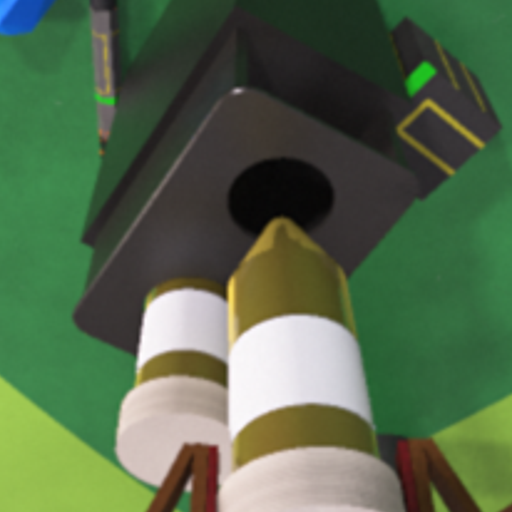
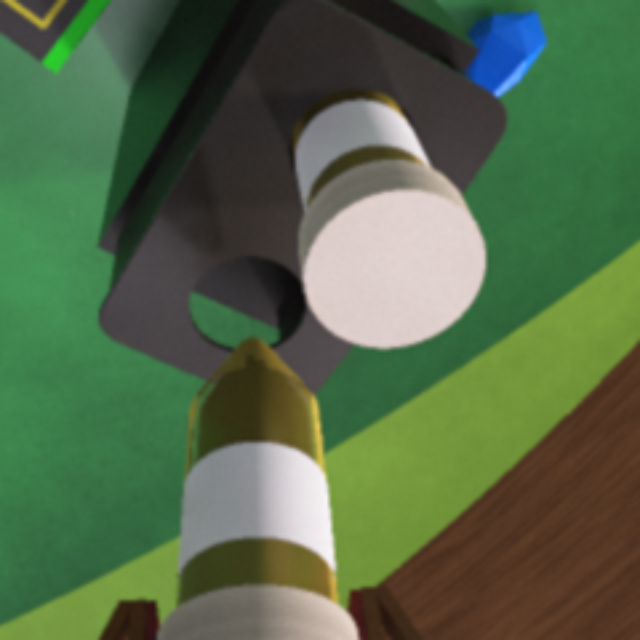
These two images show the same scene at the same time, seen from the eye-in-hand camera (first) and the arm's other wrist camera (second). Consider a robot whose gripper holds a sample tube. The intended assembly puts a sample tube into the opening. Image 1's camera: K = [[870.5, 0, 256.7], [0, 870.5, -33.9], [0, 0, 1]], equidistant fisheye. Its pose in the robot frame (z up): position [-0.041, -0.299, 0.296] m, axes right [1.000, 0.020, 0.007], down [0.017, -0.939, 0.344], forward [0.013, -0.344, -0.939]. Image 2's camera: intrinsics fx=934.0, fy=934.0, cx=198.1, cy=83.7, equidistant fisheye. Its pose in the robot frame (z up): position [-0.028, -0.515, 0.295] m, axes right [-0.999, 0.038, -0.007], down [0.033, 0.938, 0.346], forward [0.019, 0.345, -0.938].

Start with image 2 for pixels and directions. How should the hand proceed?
Move the sample tube 2 mm toward the camera. Then push it straight in.
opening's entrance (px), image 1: (281, 202)
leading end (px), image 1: (281, 228)
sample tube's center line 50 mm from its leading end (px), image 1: (300, 412)
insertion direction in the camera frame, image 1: [-0.01, -0.34, 0.94]
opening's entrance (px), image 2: (248, 306)
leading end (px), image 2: (252, 349)
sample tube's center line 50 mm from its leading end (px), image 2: (256, 548)
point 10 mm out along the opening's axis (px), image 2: (250, 335)
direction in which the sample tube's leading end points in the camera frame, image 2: [0.04, -0.35, 0.94]
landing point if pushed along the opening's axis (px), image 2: (249, 314)
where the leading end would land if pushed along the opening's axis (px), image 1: (279, 195)
